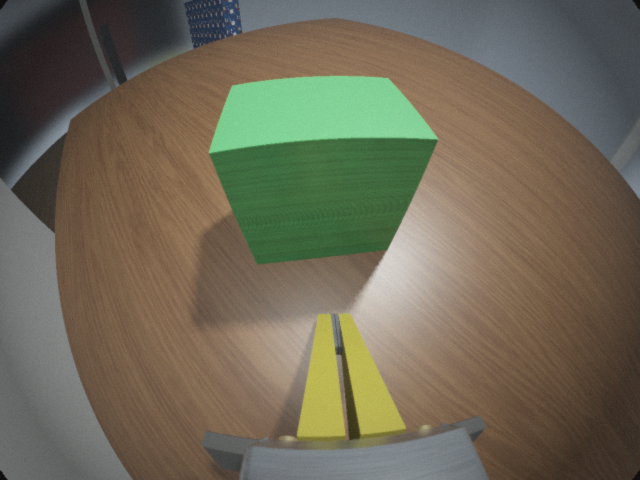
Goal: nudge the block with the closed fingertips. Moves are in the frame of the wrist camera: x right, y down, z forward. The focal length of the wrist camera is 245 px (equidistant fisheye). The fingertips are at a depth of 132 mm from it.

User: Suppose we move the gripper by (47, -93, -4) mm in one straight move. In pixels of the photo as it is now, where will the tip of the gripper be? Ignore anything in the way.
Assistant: (415, 154)

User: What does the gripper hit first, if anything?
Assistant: The block

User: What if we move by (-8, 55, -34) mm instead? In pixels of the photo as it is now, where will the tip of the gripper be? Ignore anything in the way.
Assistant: (320, 432)

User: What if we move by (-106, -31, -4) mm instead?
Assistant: (161, 259)

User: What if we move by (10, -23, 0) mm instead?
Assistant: (352, 276)
